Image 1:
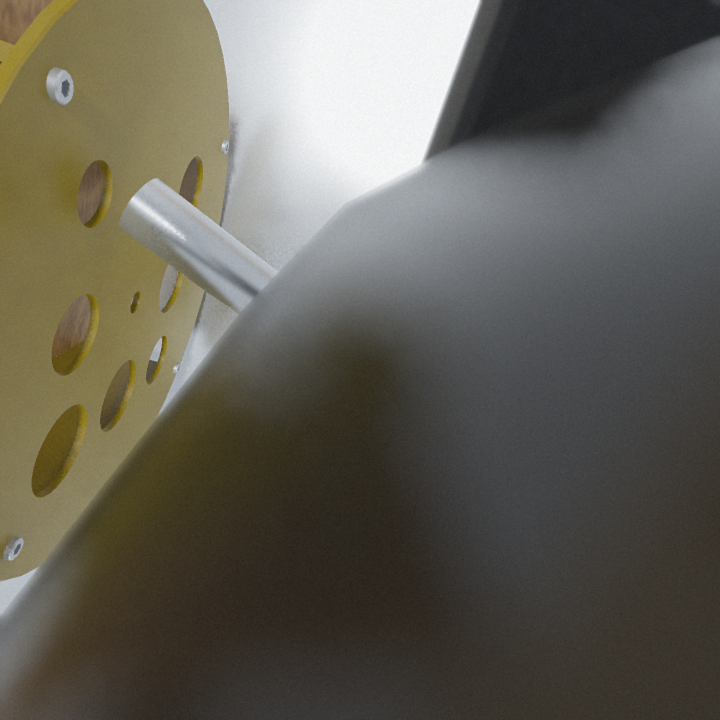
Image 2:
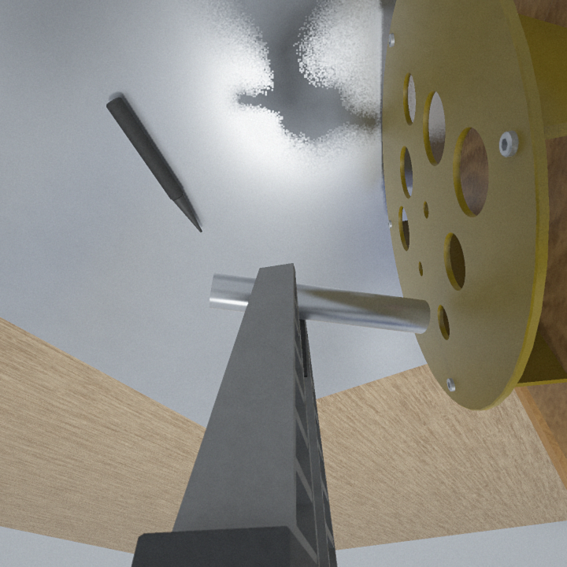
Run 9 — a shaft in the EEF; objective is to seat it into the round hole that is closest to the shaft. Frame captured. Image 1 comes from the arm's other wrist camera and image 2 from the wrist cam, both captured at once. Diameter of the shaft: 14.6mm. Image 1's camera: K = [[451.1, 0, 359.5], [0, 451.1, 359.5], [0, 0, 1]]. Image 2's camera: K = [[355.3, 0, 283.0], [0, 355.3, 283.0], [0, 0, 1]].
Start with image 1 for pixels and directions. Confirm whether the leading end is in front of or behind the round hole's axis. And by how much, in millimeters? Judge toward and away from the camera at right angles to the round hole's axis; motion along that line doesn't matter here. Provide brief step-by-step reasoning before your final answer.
Image 1: leading end at [140, 204], round hole at [96, 194]
Image 2: leading end at [421, 316], round hole at [443, 322]
Let g be the gap along the axis, d the offset away from image 1's camera, and s the offset downward in image 1
s ≈ -1.1 mm
In image 1 it looks 8.8 mm out along the axis: 0.91 g + 0.42 d = 8.8
In image 2 it looks -3.5 mm across the axis (down is positive): -0.88 d - 0.47 s = -3.5
Solving: g = 7.6 mm, d = 4.6 mm
So: behind, 4.6 mm
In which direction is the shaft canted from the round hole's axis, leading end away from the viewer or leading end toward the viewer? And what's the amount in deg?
toward, 4°
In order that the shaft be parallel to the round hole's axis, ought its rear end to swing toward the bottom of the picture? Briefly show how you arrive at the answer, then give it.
Leading end at [140, 204]
20 mm back along its center line: [213, 260]
If it were straight, that would be at [225, 233]
The difference has a component of 29.5 px toward the bottom of the picture
At about 4.2 px/mm, that's 29.5 / 4.2 = 7.0 mm
Its rear end leans asin(7.0 / 20) = 20° that way, so its leading end points toward the top of the picture
So: no
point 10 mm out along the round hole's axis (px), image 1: [142, 210]
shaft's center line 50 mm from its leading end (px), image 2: [308, 302]
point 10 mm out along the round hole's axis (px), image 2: [418, 325]
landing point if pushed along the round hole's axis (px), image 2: [439, 314]
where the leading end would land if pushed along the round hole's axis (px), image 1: [106, 193]
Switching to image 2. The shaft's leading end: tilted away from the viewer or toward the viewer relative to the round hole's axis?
away
